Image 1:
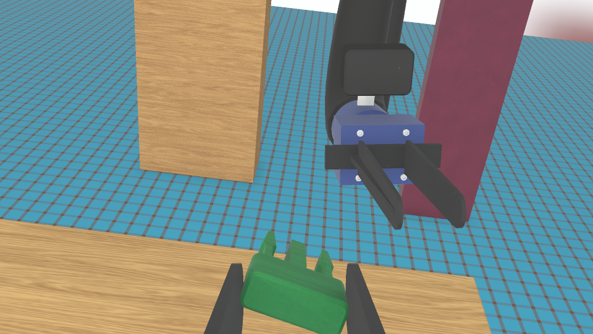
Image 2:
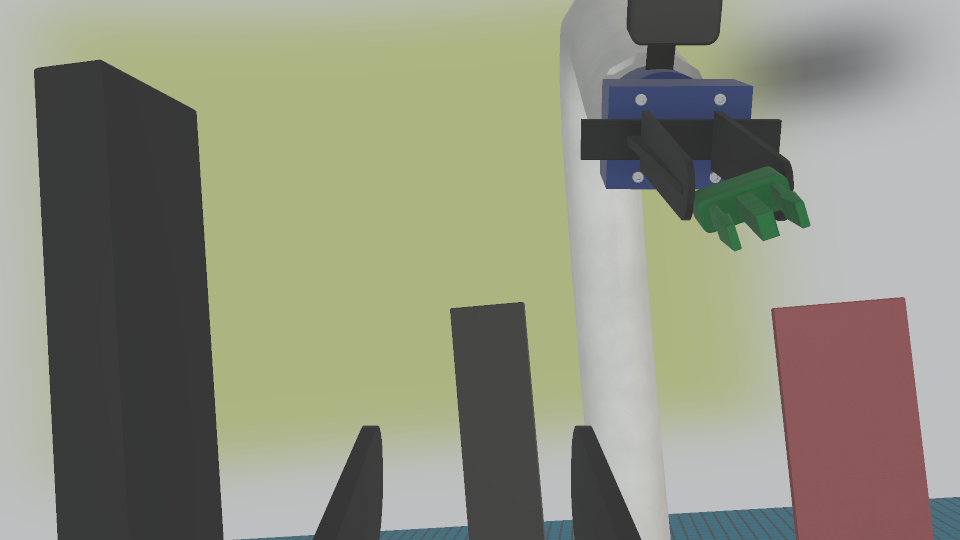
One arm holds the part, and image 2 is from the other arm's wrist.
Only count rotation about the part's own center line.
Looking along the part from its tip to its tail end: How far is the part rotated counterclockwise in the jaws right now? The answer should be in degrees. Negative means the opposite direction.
+20
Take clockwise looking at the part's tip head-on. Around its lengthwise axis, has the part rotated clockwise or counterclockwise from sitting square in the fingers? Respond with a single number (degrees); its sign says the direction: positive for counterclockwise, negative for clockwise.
+20
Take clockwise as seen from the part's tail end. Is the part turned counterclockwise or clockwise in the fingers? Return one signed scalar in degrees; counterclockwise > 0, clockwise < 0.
-20
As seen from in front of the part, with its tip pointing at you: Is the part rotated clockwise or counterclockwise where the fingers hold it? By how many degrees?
counterclockwise, 20°
